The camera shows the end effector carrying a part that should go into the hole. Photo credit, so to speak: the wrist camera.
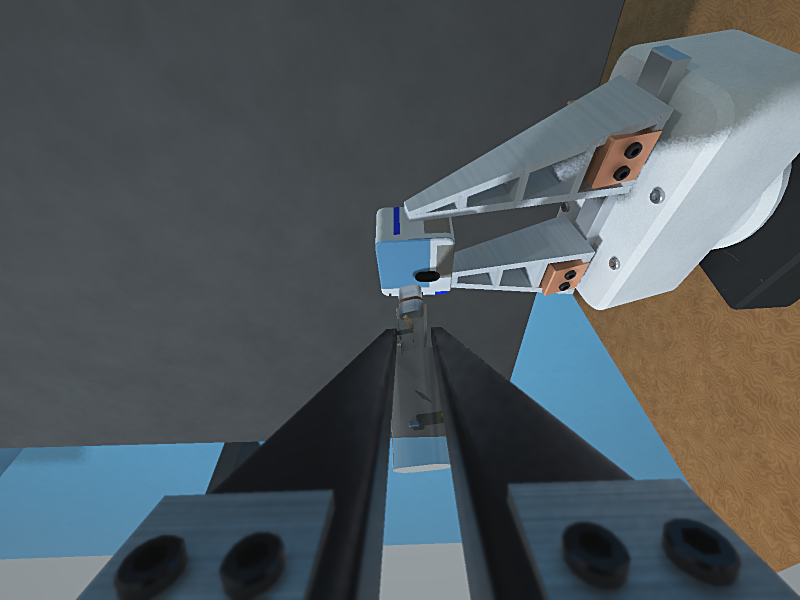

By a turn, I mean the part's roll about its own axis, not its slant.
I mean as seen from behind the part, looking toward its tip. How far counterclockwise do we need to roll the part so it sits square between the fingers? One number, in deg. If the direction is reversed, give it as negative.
-16.6
